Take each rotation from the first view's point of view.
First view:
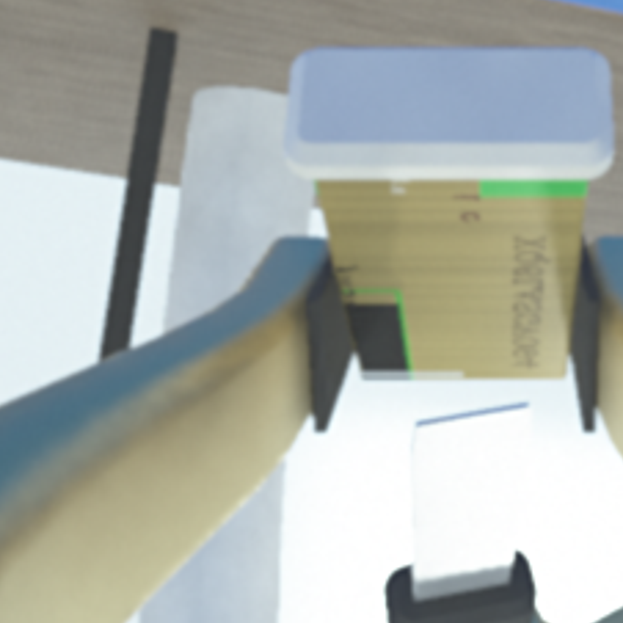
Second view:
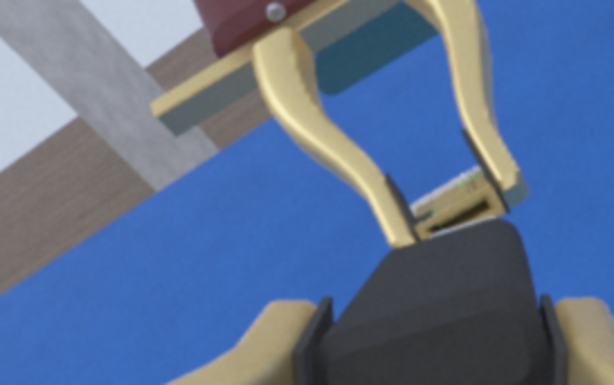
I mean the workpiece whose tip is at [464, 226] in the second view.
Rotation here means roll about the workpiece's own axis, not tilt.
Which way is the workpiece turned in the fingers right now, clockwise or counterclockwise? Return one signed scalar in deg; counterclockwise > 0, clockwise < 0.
-17
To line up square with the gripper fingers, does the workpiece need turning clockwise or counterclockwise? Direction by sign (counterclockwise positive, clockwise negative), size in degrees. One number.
17
